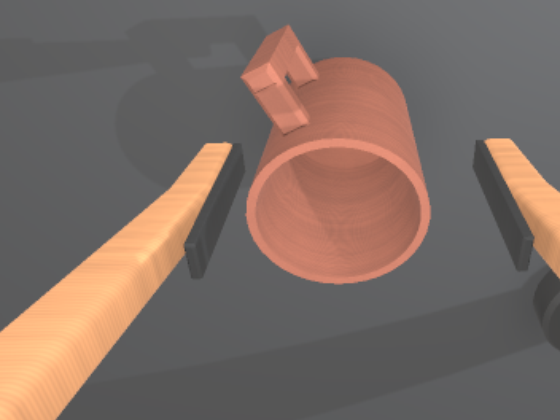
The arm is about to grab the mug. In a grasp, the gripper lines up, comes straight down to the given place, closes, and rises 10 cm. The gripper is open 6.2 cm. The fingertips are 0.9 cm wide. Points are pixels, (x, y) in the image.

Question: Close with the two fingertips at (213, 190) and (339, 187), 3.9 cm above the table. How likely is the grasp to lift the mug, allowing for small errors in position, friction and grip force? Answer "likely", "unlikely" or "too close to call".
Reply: likely
